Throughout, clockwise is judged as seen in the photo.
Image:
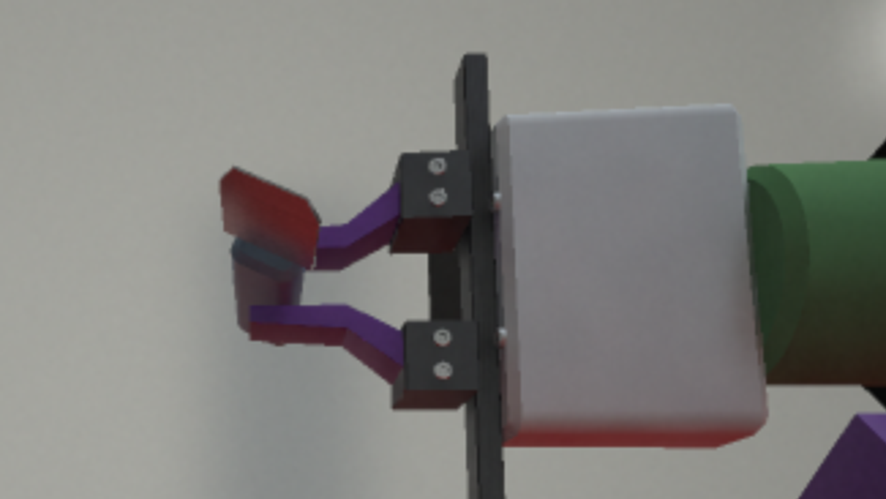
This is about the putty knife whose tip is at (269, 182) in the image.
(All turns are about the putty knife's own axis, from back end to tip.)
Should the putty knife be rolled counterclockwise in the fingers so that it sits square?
Yes

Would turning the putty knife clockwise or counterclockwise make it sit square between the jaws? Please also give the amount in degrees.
Counterclockwise, 27°
